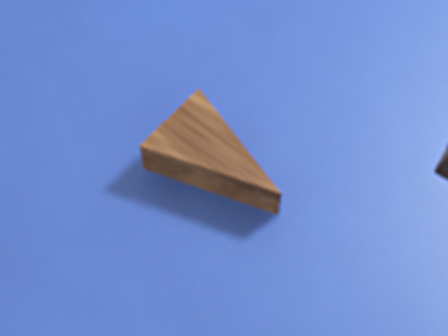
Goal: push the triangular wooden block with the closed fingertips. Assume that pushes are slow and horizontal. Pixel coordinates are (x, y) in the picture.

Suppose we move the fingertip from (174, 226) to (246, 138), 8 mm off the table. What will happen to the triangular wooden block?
It slides, and turns counterclockwise by about 50° (seen from above).

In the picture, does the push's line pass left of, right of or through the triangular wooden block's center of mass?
Right of it

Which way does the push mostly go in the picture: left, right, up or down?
up
